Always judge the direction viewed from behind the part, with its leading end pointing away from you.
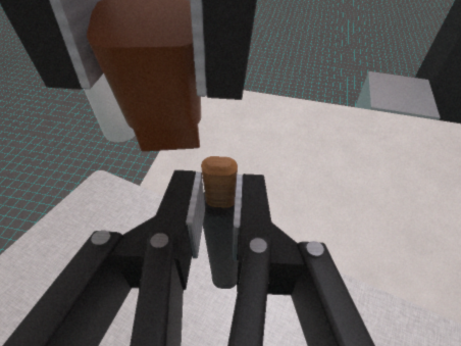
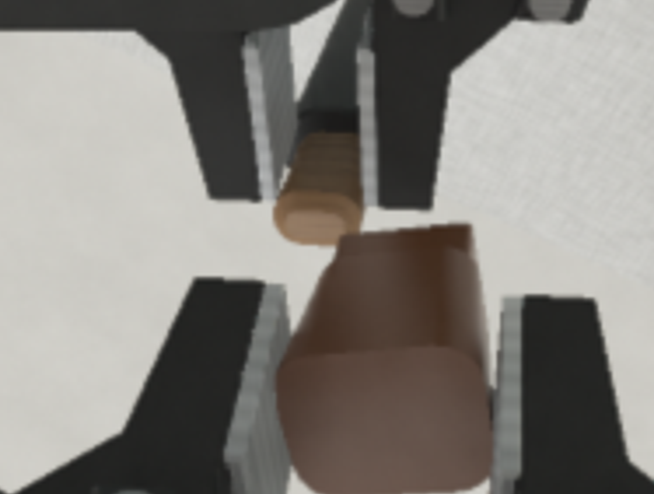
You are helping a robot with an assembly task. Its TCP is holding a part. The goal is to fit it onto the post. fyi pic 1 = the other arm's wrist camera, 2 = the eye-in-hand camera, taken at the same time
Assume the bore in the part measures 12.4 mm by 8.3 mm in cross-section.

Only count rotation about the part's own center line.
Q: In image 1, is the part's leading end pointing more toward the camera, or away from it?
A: away
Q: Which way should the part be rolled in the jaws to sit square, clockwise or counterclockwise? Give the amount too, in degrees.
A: clockwise, 10 degrees
